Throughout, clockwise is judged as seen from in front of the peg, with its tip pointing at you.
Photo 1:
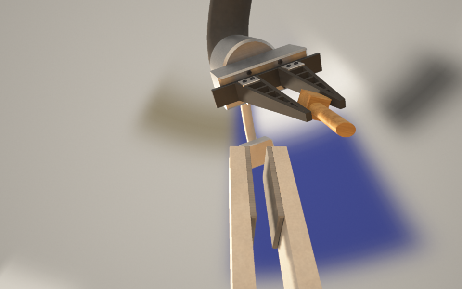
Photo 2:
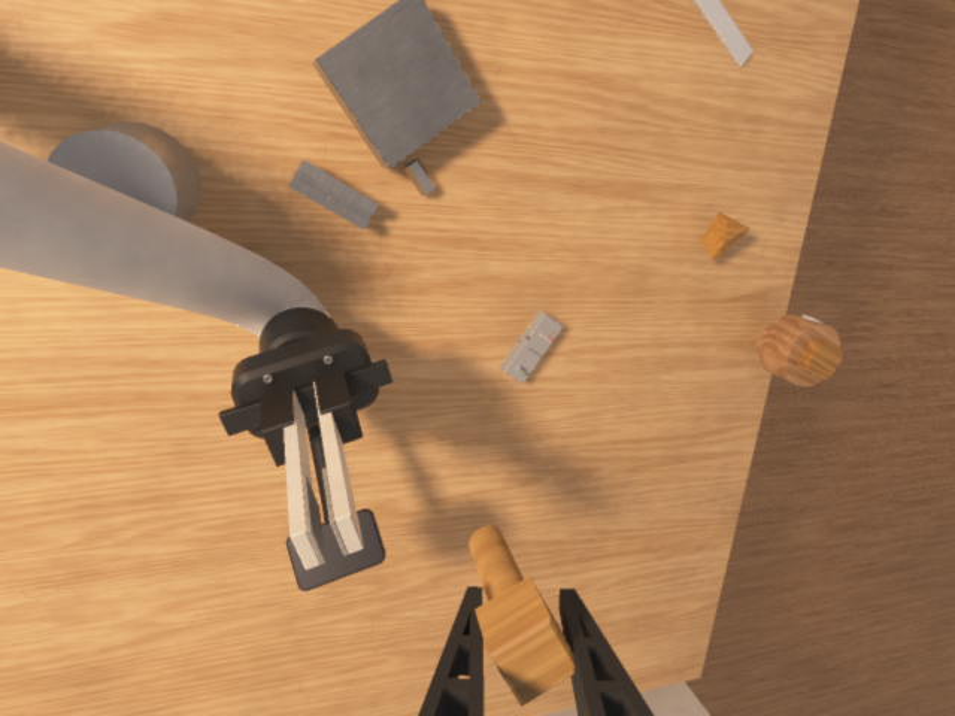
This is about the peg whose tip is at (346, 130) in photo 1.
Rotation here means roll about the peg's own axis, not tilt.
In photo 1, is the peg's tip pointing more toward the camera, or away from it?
Toward
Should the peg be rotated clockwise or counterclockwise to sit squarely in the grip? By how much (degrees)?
Counterclockwise, 30°
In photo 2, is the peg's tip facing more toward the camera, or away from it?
Away
